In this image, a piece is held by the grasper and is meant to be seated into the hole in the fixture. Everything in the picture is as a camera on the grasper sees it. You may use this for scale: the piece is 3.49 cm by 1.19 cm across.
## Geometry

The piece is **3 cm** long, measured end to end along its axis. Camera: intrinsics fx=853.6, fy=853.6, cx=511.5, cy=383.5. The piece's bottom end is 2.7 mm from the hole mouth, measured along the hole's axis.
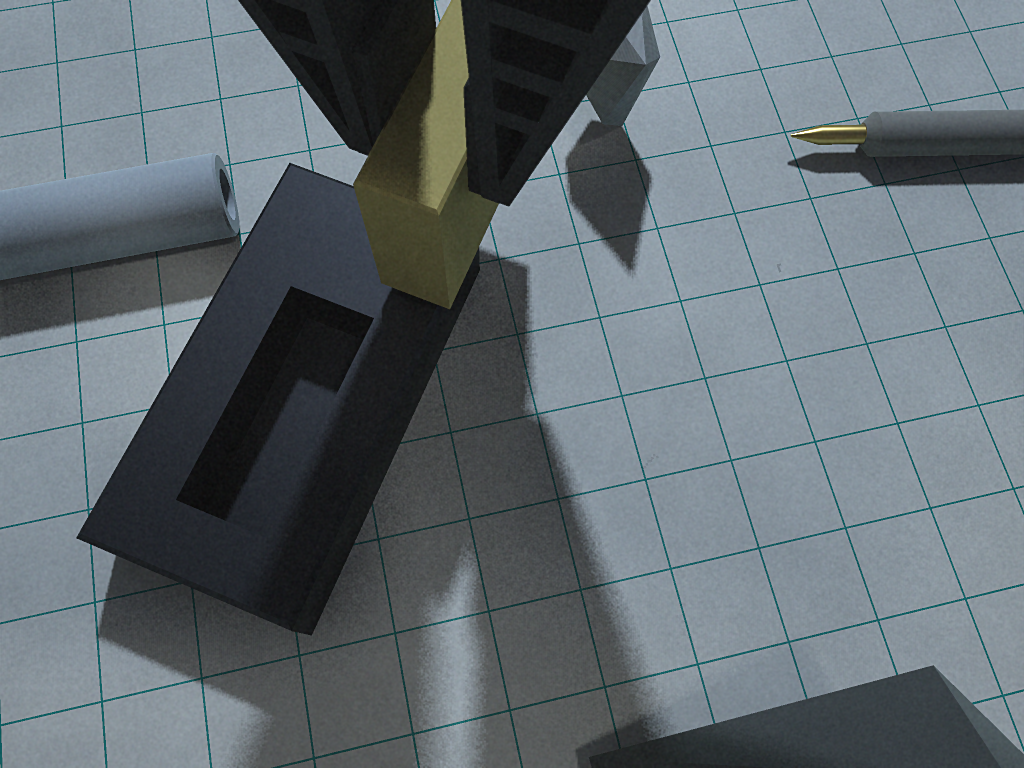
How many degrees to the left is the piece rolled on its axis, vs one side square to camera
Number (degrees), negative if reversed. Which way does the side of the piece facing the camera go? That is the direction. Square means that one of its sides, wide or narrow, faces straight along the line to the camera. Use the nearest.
27
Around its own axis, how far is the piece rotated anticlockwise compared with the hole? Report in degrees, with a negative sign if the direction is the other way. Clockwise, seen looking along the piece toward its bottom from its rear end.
0
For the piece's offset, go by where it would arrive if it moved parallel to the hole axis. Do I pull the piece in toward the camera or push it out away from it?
Pull it in toward the camera, 22.6 mm.
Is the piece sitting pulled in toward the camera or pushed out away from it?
Pushed out away from the camera, 22.6 mm.
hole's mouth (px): [278, 405]
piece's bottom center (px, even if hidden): [458, 208]
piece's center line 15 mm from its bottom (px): [454, 156]
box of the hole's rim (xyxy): [175, 285, 374, 537]
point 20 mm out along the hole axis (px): [243, 360]
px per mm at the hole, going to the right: 6.6
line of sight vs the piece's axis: 31°
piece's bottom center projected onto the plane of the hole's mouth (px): [459, 216]
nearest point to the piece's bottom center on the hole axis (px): [274, 400]
